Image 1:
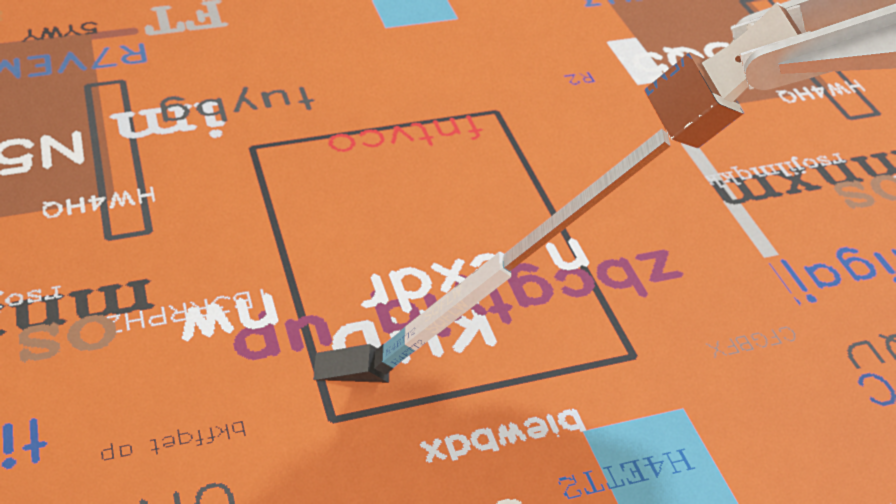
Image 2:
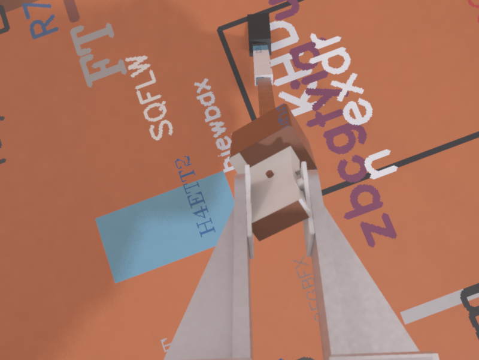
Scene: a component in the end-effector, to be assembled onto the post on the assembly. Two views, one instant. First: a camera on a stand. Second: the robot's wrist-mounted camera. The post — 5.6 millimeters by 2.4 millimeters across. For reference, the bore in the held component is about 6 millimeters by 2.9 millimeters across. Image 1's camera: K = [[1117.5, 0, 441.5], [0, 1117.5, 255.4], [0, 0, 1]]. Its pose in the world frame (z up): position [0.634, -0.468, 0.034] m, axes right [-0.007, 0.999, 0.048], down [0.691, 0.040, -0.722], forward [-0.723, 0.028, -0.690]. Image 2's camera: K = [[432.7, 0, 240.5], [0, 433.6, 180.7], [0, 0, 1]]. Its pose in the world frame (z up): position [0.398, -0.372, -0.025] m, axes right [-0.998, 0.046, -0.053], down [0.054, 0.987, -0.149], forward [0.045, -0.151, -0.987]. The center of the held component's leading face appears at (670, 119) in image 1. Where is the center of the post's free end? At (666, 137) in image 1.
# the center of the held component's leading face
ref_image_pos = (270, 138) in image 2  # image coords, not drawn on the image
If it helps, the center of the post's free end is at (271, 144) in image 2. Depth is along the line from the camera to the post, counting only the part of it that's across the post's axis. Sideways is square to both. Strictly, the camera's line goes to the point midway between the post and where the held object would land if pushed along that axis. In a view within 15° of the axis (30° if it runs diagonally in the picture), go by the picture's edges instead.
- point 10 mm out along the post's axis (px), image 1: (694, 114)
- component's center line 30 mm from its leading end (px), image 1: (762, 46)
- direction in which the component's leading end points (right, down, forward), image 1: [-0.66, 0.54, 0.53]
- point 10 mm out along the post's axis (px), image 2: (272, 159)
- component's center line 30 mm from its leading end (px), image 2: (276, 195)
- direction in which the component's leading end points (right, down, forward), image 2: [0.01, -0.49, 0.87]
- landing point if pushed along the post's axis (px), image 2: (269, 131)
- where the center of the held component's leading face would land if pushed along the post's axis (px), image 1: (656, 130)
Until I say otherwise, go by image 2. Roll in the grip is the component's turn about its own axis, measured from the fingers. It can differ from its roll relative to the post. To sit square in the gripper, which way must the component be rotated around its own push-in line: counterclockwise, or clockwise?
It must be rotated clockwise, by 28 degrees.
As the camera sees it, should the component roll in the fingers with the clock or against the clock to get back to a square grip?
with the clock
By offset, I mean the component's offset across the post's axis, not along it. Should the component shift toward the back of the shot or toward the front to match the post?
Toward the back
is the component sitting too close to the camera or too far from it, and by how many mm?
too close to the camera, 4 mm
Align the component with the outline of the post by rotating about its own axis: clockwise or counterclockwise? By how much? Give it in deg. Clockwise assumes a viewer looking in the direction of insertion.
clockwise, 28°
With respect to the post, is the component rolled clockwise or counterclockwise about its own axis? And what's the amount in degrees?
counterclockwise, 28°
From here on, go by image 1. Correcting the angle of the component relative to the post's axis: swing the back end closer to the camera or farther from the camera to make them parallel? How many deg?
0°
